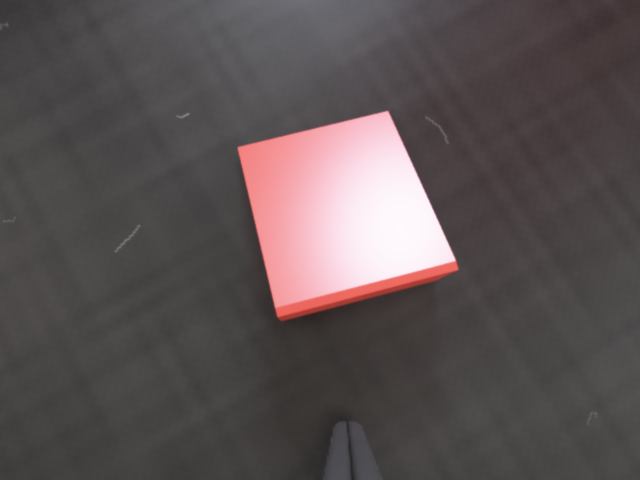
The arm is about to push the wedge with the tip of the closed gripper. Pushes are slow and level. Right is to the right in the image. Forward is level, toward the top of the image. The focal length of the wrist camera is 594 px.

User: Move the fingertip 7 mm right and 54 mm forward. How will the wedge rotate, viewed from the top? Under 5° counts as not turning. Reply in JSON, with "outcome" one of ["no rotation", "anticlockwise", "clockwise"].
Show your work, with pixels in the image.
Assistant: The push goes from (346, 430) to (374, 201).
In the image, it goes mostly up.
The center of mass is at (343, 230).
The push's line passes right of the center of mass.
Pushing up, right of the center of mass, turns it counterclockwise.
Answer: {"outcome": "anticlockwise"}
